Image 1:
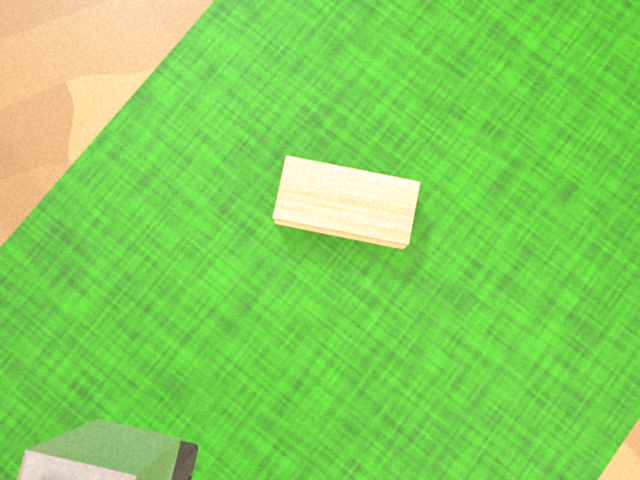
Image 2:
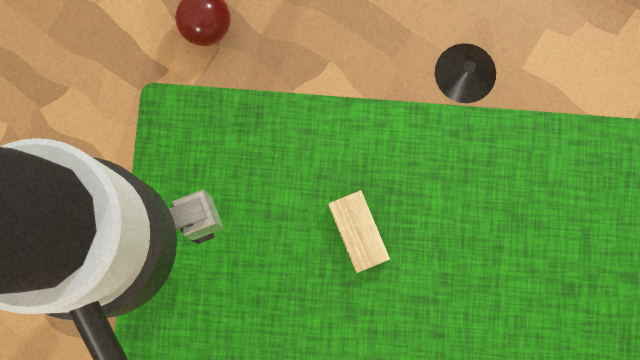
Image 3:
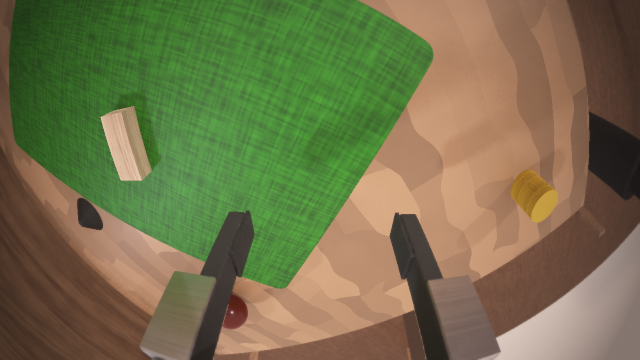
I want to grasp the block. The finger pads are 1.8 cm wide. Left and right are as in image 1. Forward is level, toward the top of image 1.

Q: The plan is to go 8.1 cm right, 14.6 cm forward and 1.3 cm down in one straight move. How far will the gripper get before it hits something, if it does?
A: All the way
